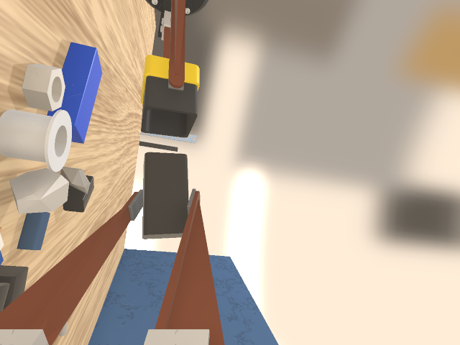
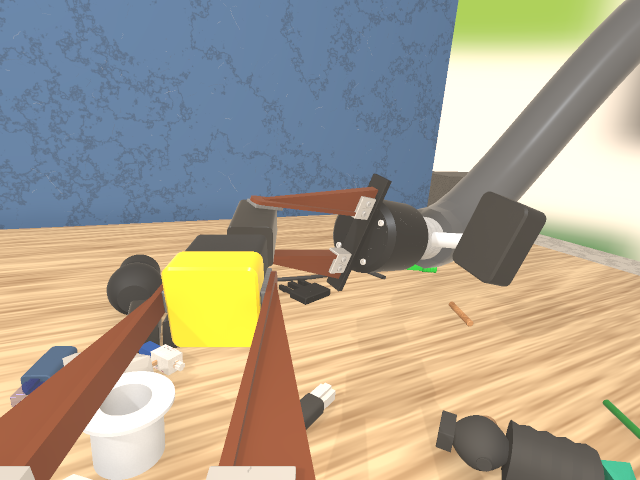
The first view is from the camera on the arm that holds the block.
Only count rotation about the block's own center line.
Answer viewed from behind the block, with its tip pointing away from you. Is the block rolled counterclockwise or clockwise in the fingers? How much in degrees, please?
20° clockwise
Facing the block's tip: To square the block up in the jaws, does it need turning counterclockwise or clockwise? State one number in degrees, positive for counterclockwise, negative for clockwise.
-20
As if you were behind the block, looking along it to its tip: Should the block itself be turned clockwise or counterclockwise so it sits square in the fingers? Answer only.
counterclockwise
